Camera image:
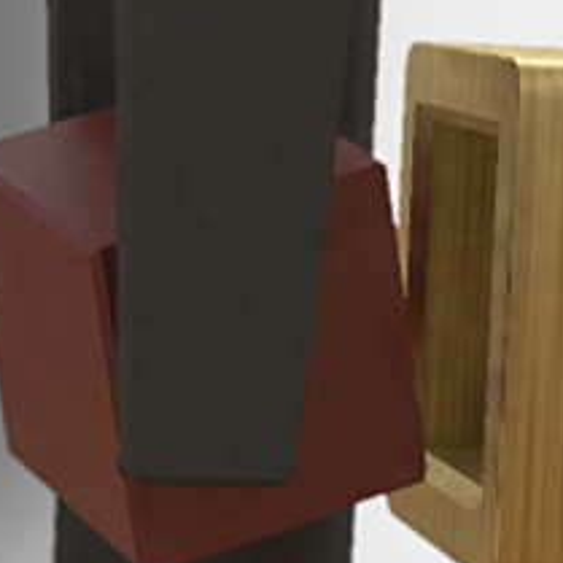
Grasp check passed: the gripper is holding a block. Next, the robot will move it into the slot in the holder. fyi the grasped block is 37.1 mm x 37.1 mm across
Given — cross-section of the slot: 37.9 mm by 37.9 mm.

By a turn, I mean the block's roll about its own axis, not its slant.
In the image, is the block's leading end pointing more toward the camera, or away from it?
away
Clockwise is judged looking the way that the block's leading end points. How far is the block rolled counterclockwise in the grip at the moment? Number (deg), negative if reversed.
-14
